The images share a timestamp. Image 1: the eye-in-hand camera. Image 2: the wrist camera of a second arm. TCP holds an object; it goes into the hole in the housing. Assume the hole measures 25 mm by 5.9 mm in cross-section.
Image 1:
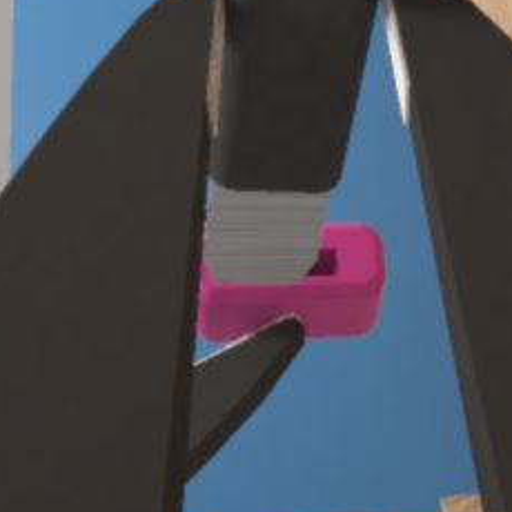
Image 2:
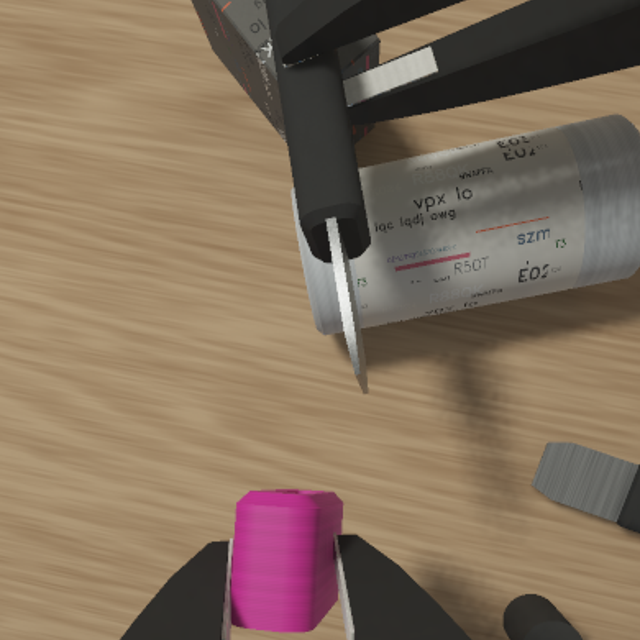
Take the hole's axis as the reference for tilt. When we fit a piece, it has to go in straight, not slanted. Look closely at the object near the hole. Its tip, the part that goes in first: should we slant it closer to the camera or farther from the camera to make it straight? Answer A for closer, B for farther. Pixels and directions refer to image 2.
B
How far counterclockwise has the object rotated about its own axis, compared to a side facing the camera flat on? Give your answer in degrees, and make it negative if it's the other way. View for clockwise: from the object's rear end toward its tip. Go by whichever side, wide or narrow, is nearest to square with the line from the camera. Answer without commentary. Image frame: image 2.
-4
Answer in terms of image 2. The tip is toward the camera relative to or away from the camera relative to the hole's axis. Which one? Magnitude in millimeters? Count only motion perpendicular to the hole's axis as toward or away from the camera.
Toward, 7.2 mm
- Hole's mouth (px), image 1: (281, 263)
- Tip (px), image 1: (255, 281)
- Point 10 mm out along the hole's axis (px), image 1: (281, 243)
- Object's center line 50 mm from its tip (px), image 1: (286, 89)
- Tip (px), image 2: (362, 384)
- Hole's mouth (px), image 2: (300, 491)
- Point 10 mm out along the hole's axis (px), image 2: (303, 444)
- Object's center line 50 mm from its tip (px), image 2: (325, 161)
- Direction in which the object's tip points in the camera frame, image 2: [0.14, 0.97, -0.19]
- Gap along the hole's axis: 22.3 mm
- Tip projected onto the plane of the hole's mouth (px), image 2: (355, 496)
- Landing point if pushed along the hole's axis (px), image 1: (256, 325)
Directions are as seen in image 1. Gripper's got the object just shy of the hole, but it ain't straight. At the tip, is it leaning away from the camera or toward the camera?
Toward
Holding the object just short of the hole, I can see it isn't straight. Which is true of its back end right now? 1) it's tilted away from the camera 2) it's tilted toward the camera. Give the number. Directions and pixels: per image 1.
1
